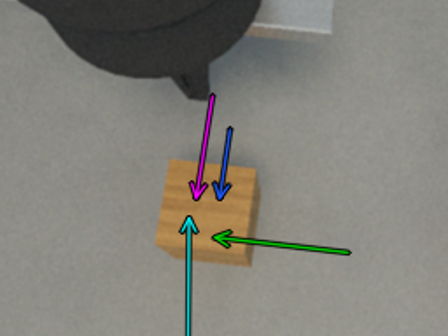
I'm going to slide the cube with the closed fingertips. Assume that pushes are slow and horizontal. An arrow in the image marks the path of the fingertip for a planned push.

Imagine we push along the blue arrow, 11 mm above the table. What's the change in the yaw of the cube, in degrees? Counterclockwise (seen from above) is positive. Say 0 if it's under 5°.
0
